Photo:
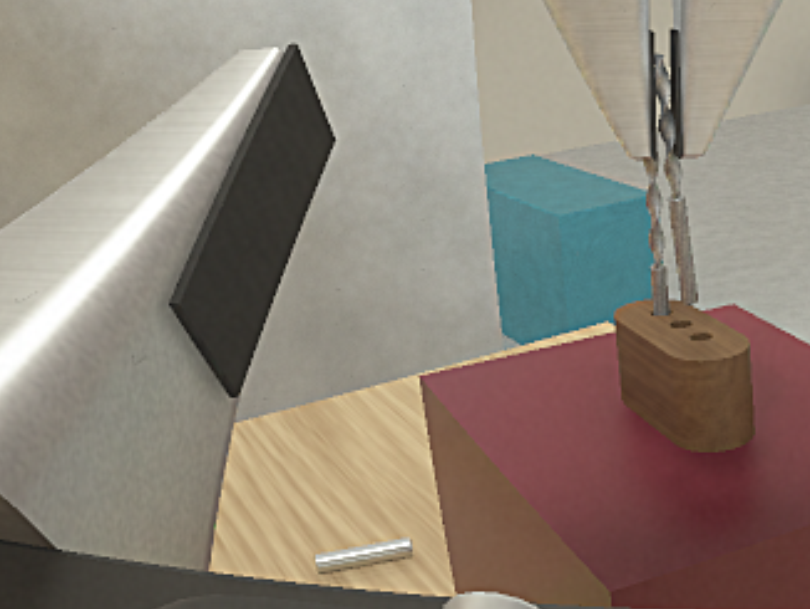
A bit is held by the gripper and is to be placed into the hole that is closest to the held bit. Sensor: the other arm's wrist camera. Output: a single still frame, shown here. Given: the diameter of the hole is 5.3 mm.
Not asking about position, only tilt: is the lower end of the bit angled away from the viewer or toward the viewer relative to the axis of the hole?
Away
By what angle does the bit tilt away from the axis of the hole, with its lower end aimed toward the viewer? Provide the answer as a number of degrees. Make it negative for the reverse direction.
-9
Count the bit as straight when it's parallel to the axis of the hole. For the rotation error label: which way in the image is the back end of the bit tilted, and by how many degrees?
Left, 4°
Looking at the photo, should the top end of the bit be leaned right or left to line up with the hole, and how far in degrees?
Right, 4°
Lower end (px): [690, 301]
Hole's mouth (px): [701, 336]
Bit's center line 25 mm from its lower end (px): [677, 206]
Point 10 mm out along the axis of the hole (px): [698, 296]
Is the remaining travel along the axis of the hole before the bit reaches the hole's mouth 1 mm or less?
No
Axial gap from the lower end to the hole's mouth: 8.3 mm
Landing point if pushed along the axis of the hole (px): [692, 334]
